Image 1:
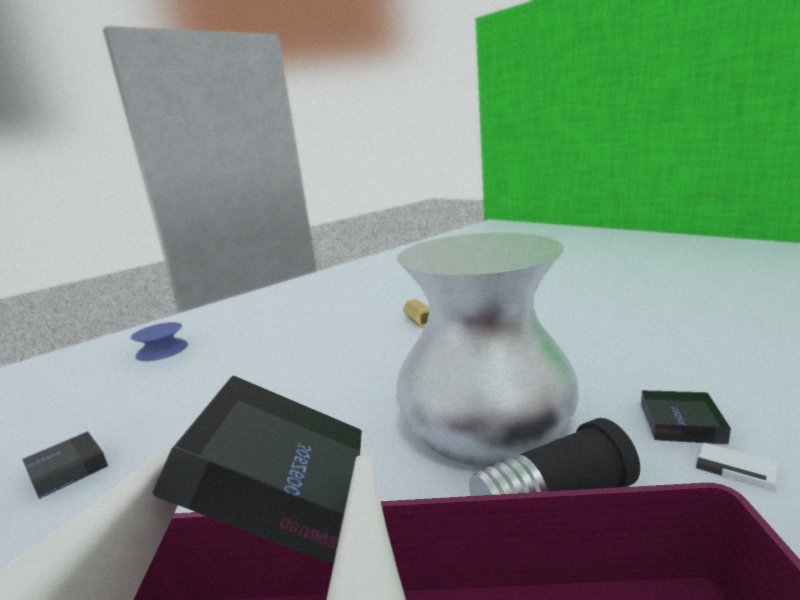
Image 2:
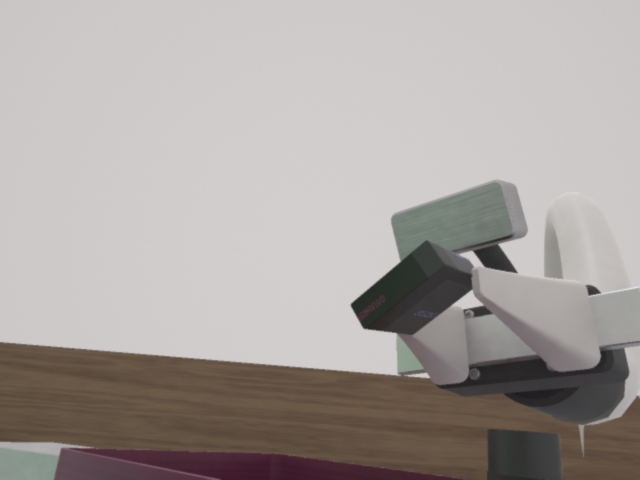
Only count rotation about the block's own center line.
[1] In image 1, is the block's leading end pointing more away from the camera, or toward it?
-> Away
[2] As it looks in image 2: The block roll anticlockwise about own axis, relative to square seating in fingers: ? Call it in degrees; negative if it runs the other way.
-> 25.7
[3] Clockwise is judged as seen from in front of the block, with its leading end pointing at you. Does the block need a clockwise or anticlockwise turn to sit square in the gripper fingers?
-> Clockwise
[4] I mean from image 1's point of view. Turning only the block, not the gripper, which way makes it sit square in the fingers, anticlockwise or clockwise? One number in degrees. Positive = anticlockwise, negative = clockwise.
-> 25.7
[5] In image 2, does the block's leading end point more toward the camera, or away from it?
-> Toward
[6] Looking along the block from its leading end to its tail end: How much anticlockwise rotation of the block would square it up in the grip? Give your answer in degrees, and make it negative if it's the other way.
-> -25.7
